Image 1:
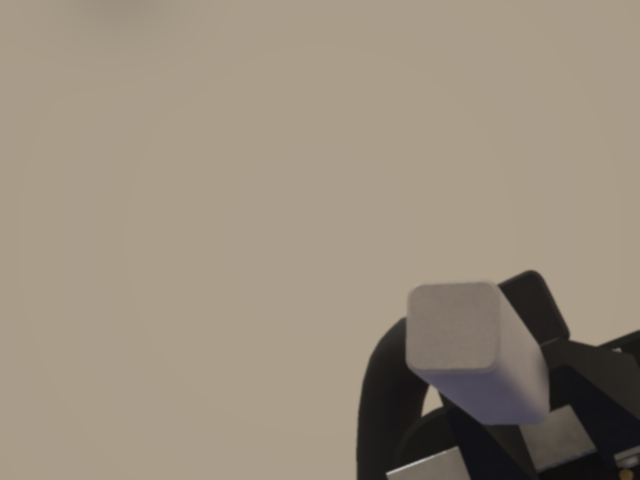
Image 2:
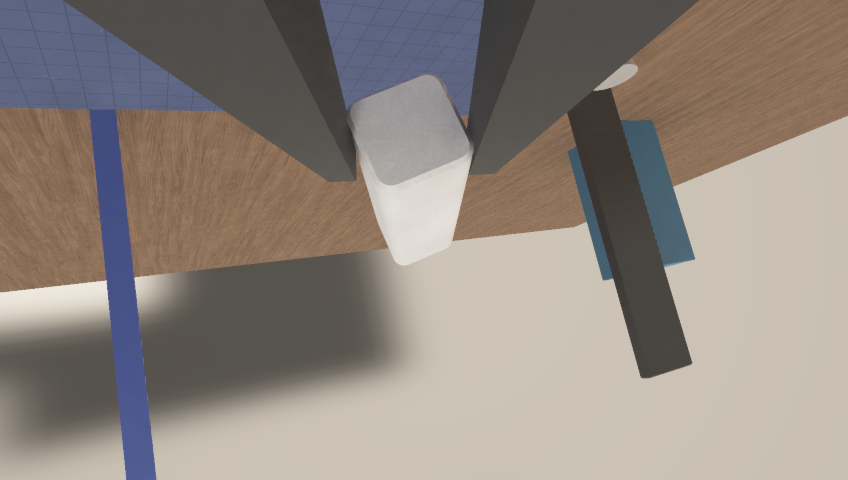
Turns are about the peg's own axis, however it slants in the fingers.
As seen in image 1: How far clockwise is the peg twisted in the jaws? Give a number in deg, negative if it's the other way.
21
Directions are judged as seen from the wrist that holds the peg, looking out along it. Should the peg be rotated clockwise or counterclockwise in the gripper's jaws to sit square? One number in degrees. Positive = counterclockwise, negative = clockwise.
-21
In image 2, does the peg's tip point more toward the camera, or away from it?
away
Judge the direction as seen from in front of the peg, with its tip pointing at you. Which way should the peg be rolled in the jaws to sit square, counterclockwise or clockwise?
counterclockwise
